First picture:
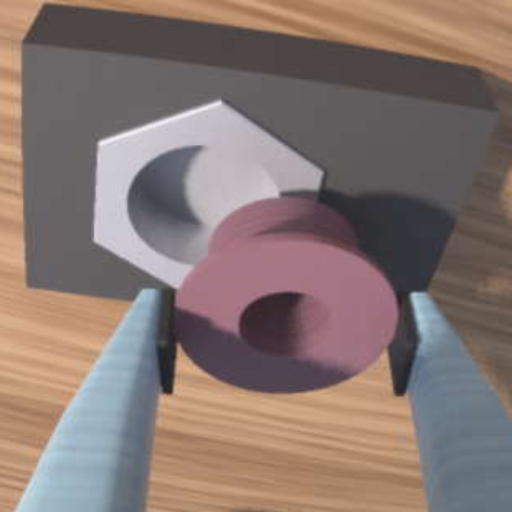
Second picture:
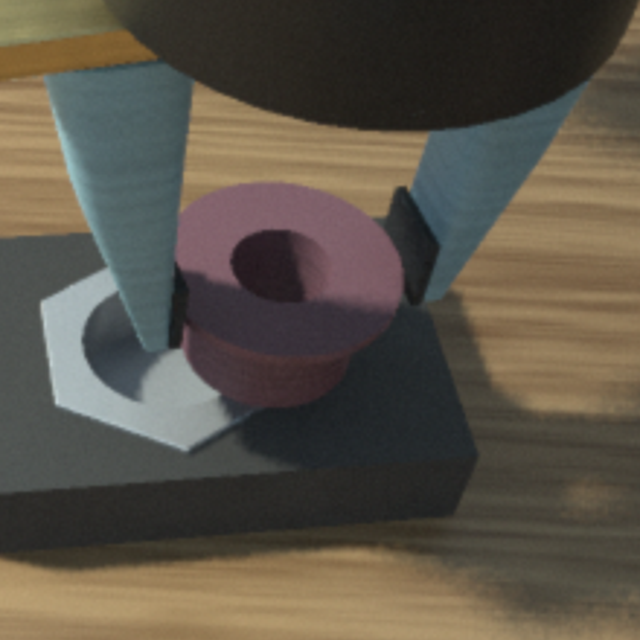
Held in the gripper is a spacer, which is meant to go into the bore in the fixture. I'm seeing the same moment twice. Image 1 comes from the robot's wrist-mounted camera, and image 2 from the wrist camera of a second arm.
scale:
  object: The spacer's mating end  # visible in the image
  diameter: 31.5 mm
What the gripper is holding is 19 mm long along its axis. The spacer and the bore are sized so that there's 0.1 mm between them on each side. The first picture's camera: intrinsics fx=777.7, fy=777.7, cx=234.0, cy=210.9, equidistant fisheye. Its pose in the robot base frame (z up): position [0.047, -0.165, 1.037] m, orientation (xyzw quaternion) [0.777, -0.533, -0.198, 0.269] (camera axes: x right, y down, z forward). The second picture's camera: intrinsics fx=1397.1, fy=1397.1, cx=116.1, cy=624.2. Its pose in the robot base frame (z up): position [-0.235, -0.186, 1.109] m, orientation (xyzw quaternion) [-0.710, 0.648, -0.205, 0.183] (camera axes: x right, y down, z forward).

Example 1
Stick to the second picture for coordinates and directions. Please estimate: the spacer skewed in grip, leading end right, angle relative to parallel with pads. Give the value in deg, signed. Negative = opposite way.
0
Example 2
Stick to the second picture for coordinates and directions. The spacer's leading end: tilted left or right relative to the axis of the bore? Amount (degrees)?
0°
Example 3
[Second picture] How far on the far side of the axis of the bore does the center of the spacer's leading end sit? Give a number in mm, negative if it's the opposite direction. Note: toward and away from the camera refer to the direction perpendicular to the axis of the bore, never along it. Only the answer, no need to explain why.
-0.5
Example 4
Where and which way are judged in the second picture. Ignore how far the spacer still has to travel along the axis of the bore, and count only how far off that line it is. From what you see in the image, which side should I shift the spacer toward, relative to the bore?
The left
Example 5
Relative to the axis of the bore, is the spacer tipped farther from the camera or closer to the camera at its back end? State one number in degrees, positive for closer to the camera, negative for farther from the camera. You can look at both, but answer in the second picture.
0
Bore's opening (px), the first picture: (203, 209)
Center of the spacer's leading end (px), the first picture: (283, 256)
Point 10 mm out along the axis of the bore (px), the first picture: (201, 241)
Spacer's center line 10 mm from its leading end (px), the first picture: (284, 291)
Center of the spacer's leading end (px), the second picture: (265, 342)
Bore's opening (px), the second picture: (165, 342)
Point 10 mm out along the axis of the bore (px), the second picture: (170, 304)
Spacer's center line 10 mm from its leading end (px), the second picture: (273, 303)
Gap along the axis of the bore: 4.8 mm
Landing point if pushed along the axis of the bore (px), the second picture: (262, 359)
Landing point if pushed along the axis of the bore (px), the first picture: (282, 241)
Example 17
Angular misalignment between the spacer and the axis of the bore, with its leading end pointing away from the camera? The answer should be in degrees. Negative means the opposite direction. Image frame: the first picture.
0
